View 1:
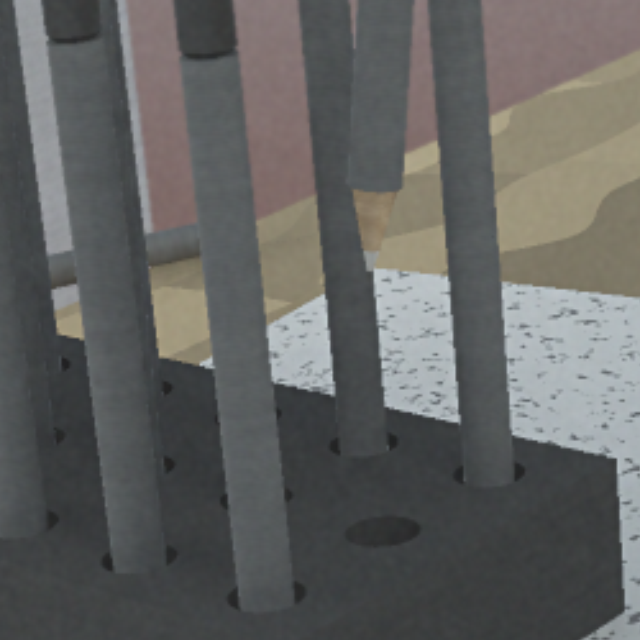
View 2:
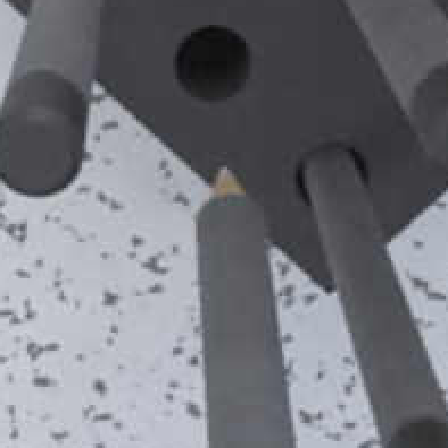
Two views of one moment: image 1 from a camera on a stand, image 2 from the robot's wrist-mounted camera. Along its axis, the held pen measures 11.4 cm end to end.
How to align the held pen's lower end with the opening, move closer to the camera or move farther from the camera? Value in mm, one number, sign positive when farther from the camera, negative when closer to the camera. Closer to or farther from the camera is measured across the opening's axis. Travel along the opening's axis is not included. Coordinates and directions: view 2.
-1

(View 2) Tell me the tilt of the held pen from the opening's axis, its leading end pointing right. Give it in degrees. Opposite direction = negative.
1

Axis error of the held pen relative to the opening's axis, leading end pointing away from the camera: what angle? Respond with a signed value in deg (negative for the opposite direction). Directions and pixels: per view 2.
-8

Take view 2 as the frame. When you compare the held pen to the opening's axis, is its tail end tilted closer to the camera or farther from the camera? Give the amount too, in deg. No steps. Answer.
8 degrees farther

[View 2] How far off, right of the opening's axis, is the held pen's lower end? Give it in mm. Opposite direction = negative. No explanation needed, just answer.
0

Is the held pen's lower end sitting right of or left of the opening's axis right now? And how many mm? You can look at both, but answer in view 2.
0 mm
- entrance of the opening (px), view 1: [382, 531]
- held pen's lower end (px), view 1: [370, 270]
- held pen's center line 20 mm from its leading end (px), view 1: [377, 136]
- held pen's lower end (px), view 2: [224, 170]
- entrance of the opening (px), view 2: [213, 64]
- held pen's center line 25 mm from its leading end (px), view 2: [235, 281]
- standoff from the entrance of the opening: 41 mm
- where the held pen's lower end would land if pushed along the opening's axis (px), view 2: [211, 74]
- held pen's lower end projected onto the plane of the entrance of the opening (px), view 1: [392, 531]
